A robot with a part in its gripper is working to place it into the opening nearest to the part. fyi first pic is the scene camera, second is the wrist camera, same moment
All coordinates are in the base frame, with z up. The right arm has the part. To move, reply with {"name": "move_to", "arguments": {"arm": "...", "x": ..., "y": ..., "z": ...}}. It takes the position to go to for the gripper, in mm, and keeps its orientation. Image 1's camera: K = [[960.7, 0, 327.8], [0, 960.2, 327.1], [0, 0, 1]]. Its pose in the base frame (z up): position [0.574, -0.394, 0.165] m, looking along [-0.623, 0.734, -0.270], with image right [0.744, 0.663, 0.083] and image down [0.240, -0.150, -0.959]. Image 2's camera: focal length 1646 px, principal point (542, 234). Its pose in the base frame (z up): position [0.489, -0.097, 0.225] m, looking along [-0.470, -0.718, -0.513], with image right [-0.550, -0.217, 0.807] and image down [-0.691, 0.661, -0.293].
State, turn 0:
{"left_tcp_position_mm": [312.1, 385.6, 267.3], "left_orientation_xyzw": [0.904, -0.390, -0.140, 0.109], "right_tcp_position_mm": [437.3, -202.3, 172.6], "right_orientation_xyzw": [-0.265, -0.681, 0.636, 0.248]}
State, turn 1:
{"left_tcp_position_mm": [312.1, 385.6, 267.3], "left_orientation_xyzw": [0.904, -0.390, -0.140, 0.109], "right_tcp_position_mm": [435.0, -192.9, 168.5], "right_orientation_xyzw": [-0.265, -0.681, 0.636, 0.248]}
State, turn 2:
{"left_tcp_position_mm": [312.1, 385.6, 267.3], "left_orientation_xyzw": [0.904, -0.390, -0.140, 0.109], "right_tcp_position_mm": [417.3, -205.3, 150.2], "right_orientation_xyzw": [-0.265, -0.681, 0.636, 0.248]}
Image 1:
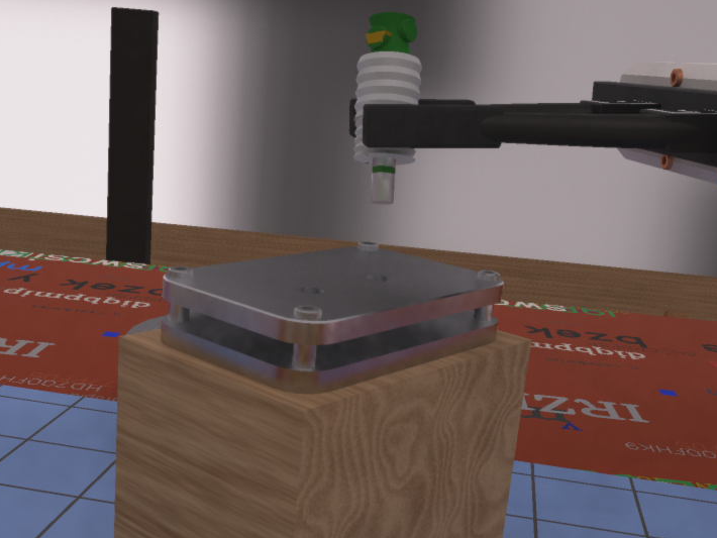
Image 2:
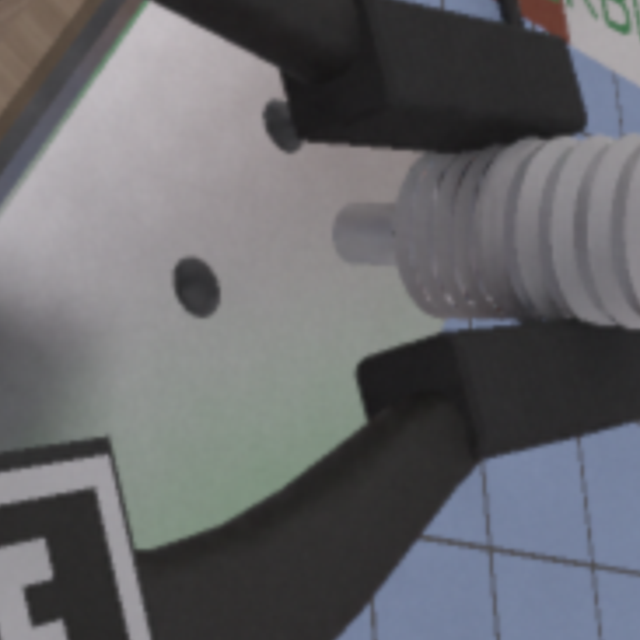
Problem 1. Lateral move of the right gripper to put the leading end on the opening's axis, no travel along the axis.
{"name": "move_to", "arguments": {"arm": "right", "x": 418.5, "y": -204.6, "z": 150.2}}
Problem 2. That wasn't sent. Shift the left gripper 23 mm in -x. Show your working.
Now at [312.1, 385.6, 267.3]
Move by [-23.0, 0.0, 0.0]
x: 312.1 - 23.0 = 289.1
y: 385.6 + 0.0 = 385.6
z: 267.3 + 0.0 = 267.3
Answer: {"name": "move_to", "arguments": {"arm": "left", "x": 289.1, "y": 385.6, "z": 267.3}}
